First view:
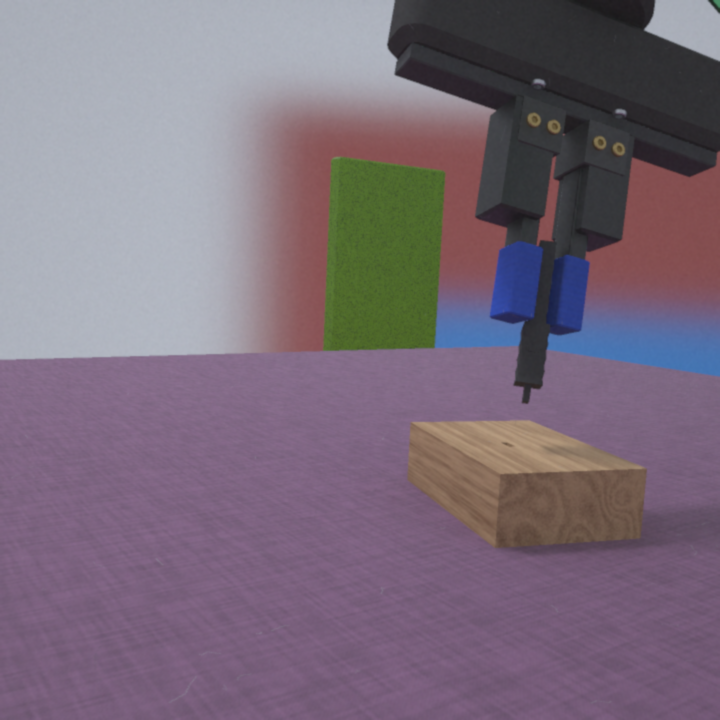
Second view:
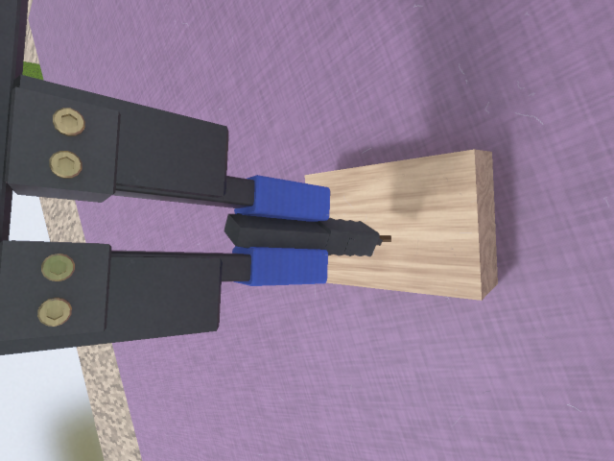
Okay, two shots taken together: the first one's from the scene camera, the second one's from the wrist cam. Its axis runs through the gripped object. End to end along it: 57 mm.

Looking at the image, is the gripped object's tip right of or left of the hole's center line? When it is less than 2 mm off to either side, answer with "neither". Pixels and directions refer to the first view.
right
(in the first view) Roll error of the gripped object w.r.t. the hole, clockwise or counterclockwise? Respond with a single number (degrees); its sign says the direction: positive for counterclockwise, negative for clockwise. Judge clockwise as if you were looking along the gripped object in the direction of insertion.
-25
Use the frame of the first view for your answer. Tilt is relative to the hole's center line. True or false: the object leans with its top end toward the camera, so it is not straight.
False
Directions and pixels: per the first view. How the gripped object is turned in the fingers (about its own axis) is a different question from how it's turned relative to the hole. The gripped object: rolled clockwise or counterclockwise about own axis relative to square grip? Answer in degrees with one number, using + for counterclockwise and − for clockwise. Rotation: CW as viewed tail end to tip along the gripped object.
-26
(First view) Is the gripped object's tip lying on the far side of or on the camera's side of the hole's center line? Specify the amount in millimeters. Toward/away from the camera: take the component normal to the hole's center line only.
camera's side, 4.0 mm
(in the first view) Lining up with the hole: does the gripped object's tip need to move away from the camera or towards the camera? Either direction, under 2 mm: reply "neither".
away
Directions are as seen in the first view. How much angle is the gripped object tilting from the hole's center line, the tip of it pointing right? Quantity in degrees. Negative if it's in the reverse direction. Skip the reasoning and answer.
-4
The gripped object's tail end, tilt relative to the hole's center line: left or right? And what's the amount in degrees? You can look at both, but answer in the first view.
right, 4°
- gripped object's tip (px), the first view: (525, 402)
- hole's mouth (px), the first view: (508, 444)
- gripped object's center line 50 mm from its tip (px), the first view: (544, 262)
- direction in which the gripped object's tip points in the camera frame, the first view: [-0.16, 0.97, -0.15]
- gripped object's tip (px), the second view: (376, 239)
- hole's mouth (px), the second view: (384, 238)
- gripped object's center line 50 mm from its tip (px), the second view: (253, 231)
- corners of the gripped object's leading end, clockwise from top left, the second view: (372, 232), (383, 240), (381, 245), (370, 238)
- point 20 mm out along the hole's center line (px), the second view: (357, 246)
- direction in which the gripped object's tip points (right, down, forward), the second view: [0.81, 0.06, 0.59]
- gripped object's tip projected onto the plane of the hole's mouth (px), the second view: (396, 233)
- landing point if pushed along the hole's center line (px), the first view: (522, 448)
